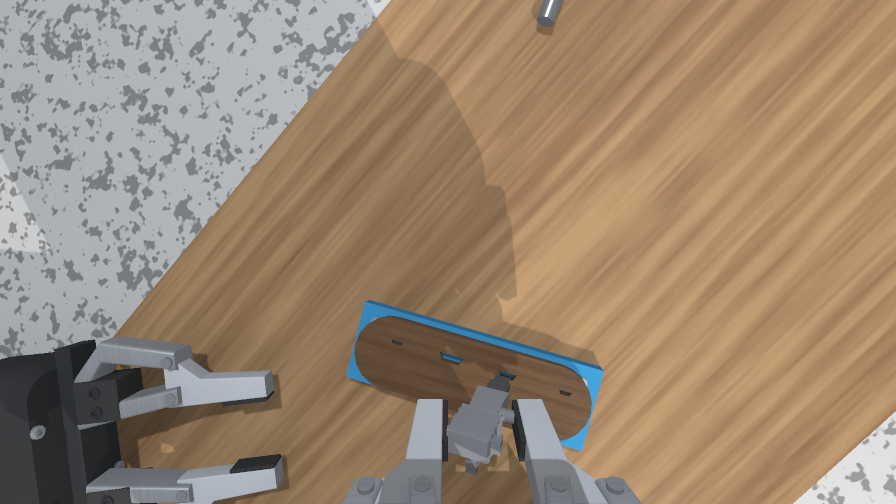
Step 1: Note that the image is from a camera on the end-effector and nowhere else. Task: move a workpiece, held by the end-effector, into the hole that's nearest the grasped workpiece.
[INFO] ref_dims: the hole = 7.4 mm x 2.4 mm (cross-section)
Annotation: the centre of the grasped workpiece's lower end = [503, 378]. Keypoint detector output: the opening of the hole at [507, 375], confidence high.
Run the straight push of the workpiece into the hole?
Not yet. Tilt the workpiece's rear end 15.5° to the right and 13.4° toward the viewer, pivoting on its tip. Turn it 9.9° clockwise, as seen from its rear end. Shift the workpiece 1.4 mm to the right and 0.6 mm toward the viewer. Then guide it straight in.

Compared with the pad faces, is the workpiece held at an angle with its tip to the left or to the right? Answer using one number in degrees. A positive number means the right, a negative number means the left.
+23.0
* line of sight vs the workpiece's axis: 34.1°
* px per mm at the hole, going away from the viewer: 2.5
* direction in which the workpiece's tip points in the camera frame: [0.39, -0.23, 0.89]
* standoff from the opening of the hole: 1.0 mm
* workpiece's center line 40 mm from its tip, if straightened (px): [503, 418]
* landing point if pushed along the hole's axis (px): [503, 377]
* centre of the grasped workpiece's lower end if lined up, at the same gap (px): [507, 376]
